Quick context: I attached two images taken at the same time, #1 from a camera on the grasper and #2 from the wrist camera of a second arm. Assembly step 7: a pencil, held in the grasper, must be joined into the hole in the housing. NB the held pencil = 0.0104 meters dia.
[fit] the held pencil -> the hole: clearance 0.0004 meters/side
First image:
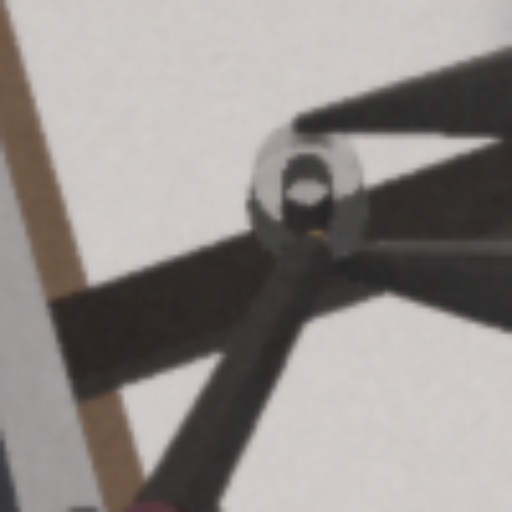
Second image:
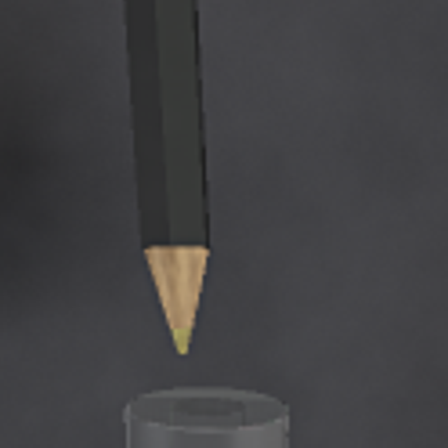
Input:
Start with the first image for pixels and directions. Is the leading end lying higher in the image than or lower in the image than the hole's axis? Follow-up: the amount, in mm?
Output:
Lower, 3.3 mm
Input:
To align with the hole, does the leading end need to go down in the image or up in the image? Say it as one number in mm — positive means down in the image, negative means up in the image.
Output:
-3.3
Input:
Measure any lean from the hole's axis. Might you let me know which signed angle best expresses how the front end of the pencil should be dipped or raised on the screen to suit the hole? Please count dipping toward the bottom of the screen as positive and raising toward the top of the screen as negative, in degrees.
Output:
+3.7°
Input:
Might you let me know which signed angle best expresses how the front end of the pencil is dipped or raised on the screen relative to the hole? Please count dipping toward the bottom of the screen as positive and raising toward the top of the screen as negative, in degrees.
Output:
-3.7°
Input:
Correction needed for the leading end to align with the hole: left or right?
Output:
Left
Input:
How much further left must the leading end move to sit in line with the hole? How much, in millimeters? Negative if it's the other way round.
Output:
+2.5
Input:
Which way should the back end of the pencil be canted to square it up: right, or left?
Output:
It should be canted right.
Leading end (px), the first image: [321, 235]
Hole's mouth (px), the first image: [307, 209]
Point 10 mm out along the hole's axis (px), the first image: [307, 220]
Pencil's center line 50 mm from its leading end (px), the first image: [271, 327]
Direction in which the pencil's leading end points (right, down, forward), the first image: [0.14, -0.48, 0.86]
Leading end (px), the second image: [182, 353]
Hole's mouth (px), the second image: [208, 406]
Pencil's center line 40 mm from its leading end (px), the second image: [164, 55]
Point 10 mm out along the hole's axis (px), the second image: [207, 340]
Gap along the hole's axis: 8.5 mm
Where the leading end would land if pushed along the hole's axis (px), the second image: [183, 410]
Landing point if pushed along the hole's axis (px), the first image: [320, 225]
